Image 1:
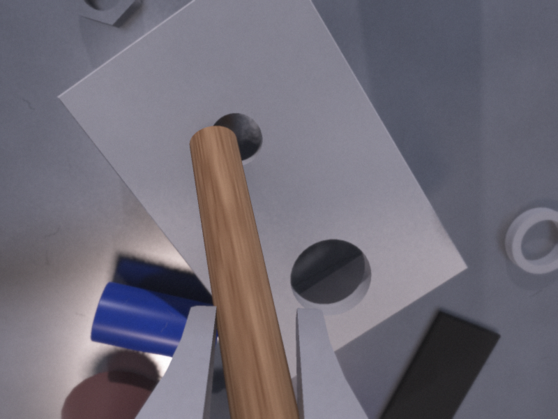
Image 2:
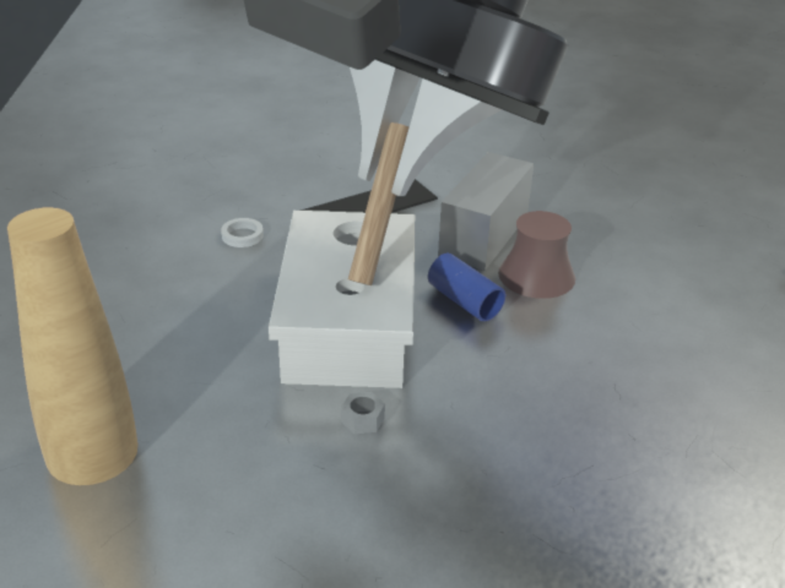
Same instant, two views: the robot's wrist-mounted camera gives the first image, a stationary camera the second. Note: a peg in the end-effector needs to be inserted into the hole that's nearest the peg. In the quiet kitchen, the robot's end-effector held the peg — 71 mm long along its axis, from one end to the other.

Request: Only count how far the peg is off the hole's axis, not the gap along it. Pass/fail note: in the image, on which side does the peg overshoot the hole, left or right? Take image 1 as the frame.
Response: Left

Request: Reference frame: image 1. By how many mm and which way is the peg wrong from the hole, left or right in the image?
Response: 5.2 mm left

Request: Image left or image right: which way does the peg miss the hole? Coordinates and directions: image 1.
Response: Image left

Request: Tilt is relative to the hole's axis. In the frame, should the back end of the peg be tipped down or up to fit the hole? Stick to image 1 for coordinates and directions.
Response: up

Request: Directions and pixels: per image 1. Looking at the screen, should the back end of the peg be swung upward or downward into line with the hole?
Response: upward

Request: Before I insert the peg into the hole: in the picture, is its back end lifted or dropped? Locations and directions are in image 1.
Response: Dropped

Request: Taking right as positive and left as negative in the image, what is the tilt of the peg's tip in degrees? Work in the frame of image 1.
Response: -9°

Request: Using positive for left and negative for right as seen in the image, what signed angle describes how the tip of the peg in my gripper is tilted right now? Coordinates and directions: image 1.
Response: 9°

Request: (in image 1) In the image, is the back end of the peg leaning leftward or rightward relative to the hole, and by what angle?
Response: Rightward, 9°
